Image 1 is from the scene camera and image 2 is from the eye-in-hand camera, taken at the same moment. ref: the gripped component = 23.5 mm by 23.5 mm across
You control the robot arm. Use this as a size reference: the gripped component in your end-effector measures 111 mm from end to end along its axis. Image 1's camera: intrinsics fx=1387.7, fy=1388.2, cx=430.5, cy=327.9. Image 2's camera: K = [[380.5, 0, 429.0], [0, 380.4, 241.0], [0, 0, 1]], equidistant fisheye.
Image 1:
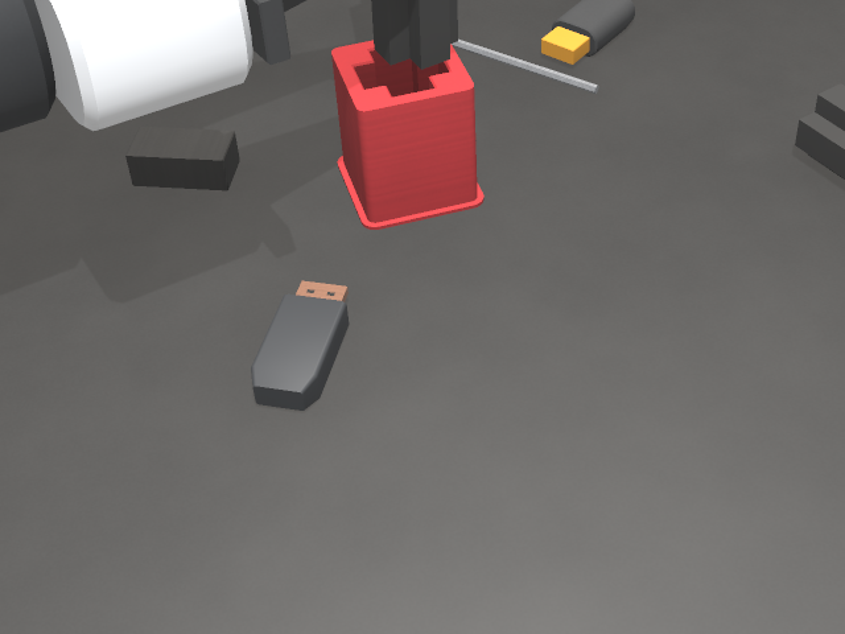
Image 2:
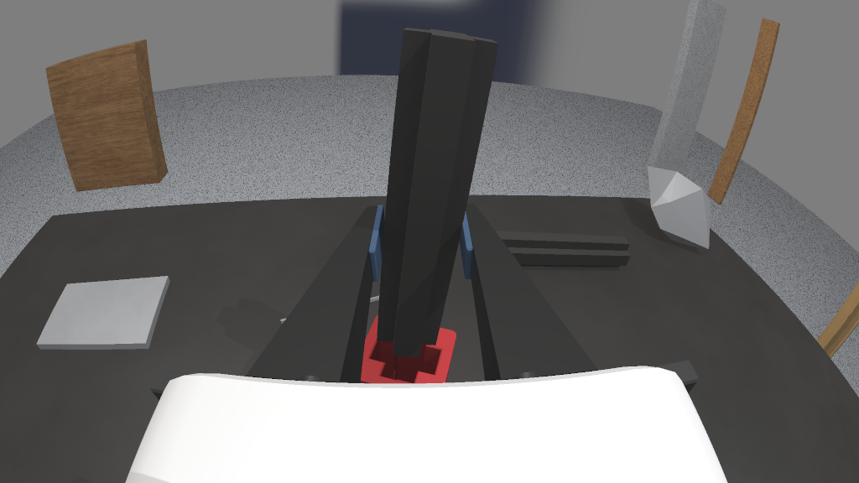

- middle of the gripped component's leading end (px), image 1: (416, 45)
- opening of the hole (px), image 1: (401, 68)
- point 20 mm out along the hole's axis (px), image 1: (397, 10)
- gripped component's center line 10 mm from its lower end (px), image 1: (415, 16)
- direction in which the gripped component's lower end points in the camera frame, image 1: [0.02, 0.69, 0.72]
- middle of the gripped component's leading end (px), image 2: (406, 333)
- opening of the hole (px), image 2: (406, 353)
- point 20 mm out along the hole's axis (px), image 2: (408, 320)
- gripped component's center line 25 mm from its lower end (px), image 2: (412, 288)
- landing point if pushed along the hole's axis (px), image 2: (406, 342)
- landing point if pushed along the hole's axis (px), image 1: (417, 61)
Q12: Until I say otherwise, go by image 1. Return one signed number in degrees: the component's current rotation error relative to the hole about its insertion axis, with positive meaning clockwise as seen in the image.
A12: -13.7
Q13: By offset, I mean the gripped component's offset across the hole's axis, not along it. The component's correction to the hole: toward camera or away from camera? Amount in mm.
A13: Toward camera, 2.8 mm.
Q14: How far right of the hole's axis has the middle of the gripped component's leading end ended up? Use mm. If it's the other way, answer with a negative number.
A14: 5.0
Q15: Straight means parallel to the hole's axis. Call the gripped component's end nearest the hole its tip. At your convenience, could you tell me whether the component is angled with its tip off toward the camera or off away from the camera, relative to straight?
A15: Away
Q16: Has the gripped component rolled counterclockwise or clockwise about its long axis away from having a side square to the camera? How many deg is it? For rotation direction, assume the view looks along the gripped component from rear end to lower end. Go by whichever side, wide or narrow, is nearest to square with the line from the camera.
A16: 28.7 degrees counterclockwise
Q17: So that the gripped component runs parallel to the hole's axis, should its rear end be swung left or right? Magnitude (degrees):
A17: 1.3 degrees left
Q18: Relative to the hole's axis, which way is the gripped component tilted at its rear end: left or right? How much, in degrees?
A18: 1.3 degrees right
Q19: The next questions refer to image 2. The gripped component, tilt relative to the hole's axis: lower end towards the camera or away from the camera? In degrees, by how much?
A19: 0.2 degrees towards
